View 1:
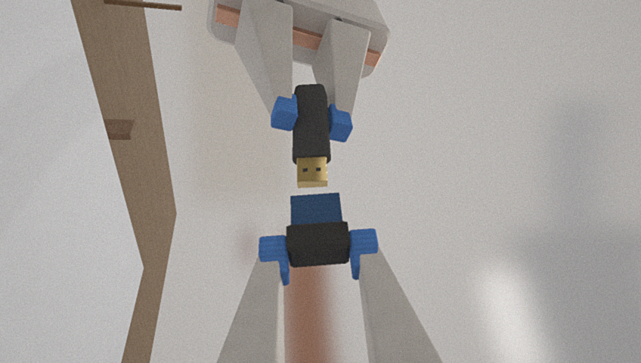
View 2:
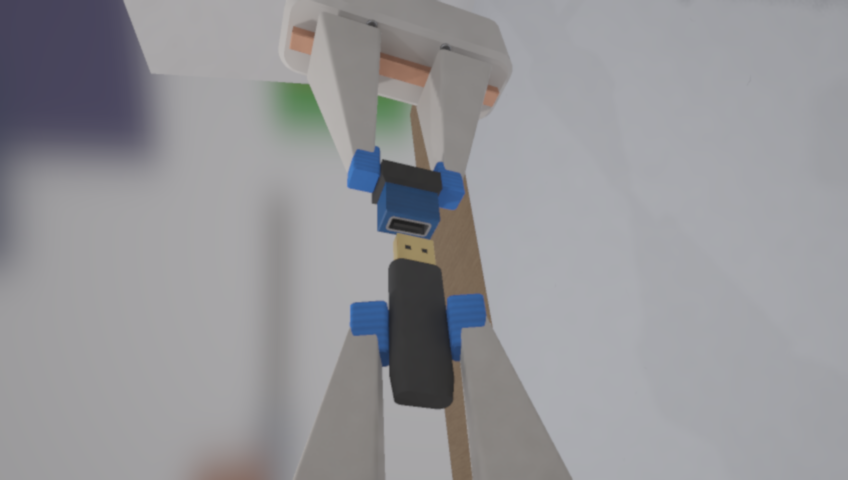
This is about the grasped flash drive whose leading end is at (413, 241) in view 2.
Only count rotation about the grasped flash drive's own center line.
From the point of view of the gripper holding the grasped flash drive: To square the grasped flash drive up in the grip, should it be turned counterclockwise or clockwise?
counterclockwise
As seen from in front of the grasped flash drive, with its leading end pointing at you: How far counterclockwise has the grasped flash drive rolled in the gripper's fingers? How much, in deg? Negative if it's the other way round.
22
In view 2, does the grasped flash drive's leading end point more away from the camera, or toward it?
away
